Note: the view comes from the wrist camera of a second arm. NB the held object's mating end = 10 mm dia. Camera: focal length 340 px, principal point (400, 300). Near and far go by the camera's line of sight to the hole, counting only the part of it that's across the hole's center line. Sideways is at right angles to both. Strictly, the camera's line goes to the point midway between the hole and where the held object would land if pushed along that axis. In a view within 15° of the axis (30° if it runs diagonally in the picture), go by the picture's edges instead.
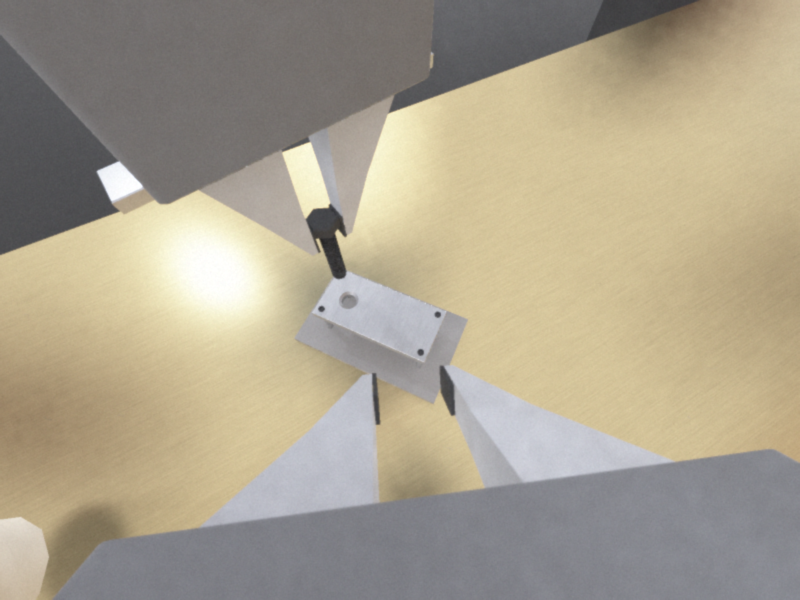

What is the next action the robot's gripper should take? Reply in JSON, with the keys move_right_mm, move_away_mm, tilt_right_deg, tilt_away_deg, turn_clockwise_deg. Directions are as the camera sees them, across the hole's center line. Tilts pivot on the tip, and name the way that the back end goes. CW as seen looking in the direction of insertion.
{"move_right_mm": 0.0, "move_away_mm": 0.0, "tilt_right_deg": 0, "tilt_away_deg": 0, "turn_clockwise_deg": 0}
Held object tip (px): (339, 273)
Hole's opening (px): (348, 300)
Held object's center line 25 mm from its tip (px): (332, 252)
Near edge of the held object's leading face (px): (341, 279)
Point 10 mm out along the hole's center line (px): (346, 294)
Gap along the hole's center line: 40.4 mm
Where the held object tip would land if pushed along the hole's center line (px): (348, 300)
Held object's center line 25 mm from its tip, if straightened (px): (332, 252)
